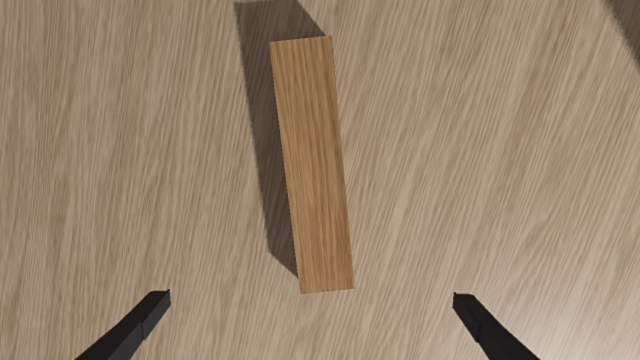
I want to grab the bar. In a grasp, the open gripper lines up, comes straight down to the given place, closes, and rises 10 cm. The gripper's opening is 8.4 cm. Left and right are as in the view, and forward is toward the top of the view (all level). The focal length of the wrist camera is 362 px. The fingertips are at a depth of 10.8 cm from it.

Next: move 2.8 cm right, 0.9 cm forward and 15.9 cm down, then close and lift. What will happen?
A finger hits the bar on the way in.
